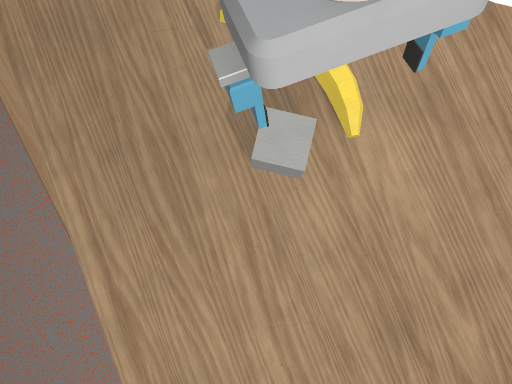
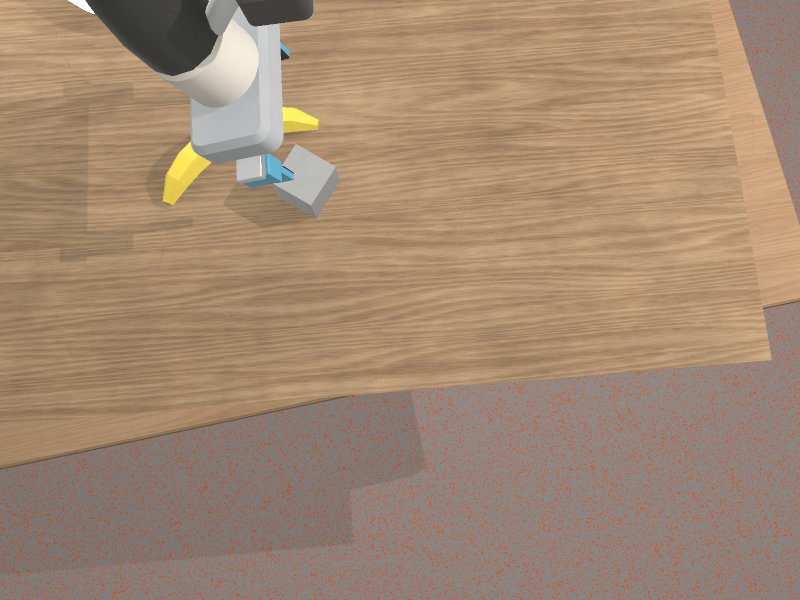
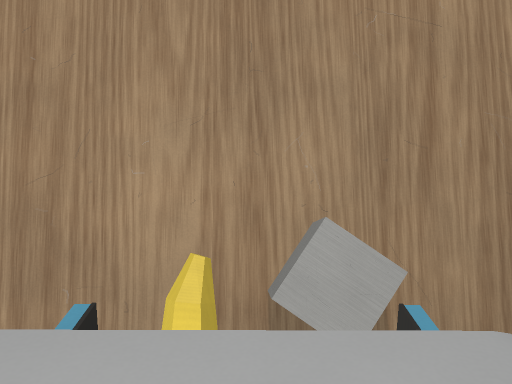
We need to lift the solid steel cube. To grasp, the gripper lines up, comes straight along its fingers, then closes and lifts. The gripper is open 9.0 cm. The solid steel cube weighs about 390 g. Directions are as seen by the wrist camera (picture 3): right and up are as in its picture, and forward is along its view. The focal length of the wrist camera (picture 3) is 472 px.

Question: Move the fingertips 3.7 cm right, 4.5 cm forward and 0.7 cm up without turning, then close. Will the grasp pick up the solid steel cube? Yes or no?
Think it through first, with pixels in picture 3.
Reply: Open fingertips: (230, 273) and (456, 274)
Their height above the table: 2.5 cm
Way in: clear.
The fingers overlap it by 1.5 cm from their tips.
Width at the pads: 5.0 cm
Once gripped, the pads press on it head-on.
Weight: about 390 g
Center of mass: (331, 282)
The pads can hold that.
Answer: Yes
